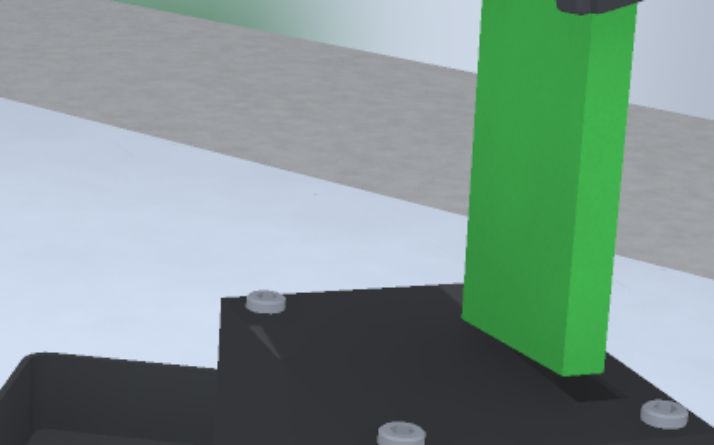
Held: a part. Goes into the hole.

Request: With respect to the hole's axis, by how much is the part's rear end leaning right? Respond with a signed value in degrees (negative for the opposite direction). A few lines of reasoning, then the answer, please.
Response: Tip at (528, 345)
30 mm back along its center line: (544, 137)
If it were straight, that would be at (554, 141)
The difference has a component of 10.7 px left
At about 7.34 px/mm, that's 10.7 / 7.34 = 1.5 mm
Its rear end leans asin(1.5 / 30) = 3° that way, so its tip points right
Answer: -3
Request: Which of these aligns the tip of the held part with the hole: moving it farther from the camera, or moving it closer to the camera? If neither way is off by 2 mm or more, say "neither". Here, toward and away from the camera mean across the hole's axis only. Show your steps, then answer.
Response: Tip at (528, 345), hole at (548, 358)
Gap along the axis ≈ 3.0 mm
Pushed straight in, it lands at (526, 364)
Its miss has a component of 9.2 px closer to the camera
Scale that way ≈ 2.37 px/mm
Offset = 9.2 / 2.37 = 3.9 mm
Answer: farther
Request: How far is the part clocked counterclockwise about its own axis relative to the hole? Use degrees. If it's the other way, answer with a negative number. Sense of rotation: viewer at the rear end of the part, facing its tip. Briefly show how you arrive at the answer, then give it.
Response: Across its tip, its midline runs from (509, 346) to (548, 343)
Matched to the hole, that would run from (508, 346) to (548, 343)
So it's rolled about 0°
Answer: 0
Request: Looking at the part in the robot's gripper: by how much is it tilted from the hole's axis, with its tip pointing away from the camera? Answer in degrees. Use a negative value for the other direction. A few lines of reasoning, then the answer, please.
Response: Tip at (528, 345)
30 mm back along its center line: (544, 137)
If it were straight, that would be at (554, 141)
The difference has a component of 3.9 px farther from the camera
At about 1.68 px/mm, that's 3.9 / 1.68 = 2.3 mm
Its rear end leans asin(2.3 / 30) = 4° that way, so its tip points closer to the camera
Answer: -4
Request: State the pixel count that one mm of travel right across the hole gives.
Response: 6.9
